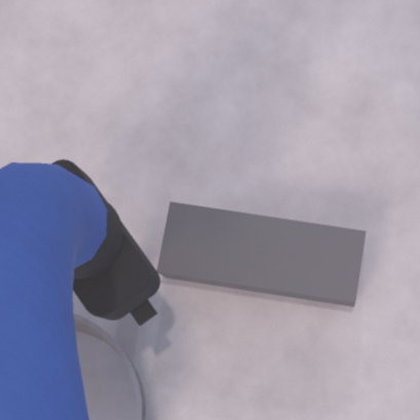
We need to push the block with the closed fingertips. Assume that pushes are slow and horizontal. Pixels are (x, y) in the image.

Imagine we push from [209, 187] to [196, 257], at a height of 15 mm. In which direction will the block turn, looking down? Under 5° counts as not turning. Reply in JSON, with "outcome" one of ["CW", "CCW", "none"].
{"outcome": "CCW"}

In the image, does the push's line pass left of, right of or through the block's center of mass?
Left of it

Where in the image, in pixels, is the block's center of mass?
[263, 255]

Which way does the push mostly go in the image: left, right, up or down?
down
